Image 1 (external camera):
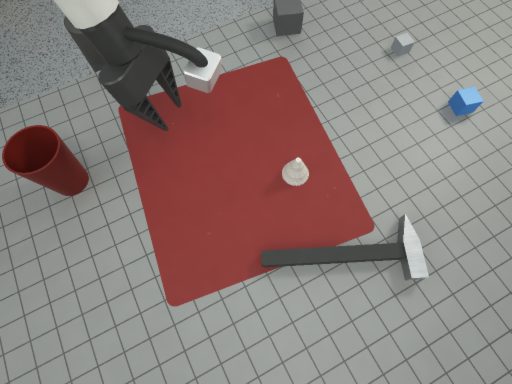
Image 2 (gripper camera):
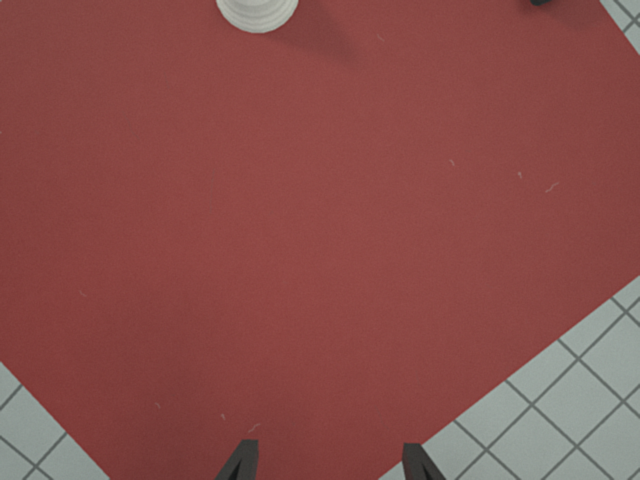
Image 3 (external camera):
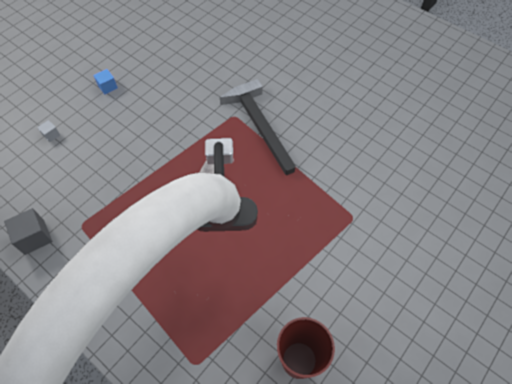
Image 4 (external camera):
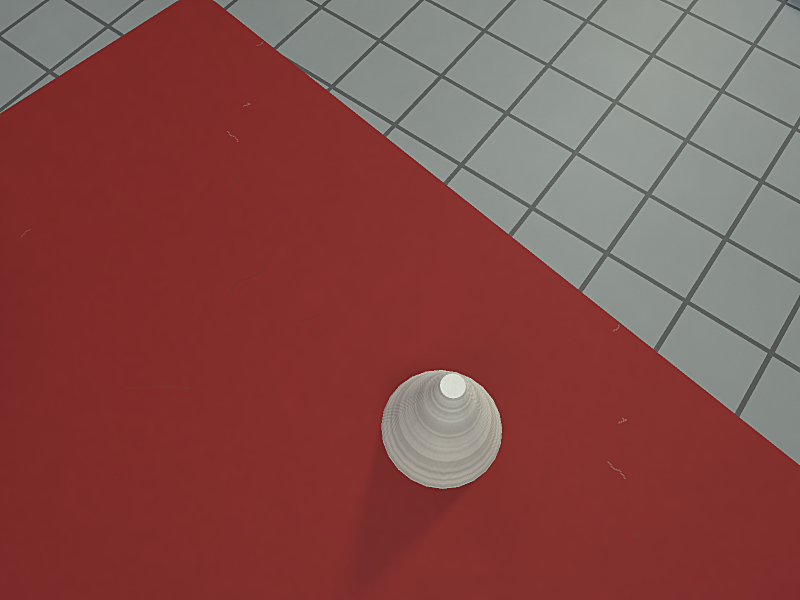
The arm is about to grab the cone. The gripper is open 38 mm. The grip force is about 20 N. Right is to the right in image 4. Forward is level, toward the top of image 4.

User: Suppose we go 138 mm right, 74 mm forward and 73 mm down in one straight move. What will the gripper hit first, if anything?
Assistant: Nothing
